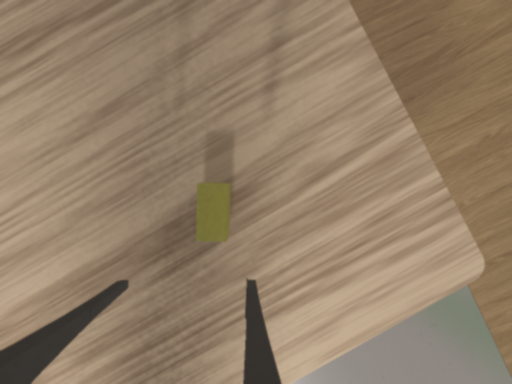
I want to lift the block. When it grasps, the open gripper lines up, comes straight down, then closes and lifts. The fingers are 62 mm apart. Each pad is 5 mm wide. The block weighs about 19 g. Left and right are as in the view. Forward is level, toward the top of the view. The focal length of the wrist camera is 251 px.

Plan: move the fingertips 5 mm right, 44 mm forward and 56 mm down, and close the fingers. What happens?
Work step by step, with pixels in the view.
Open fingertips: [170, 193] and [254, 193]
Their height above the table: 9 mm
Way in: clear.
The fingers overlap it by 16 mm from their tips.
Width at the pads: 20 mm
Once gripped, the pads press on it head-on.
Weight: about 19 g
Center of mass: [214, 210], 12 mm horizontally from the middle of where it's gripped
The pads can hold that.
Answer: It's held firmly, and lifts cleanly.
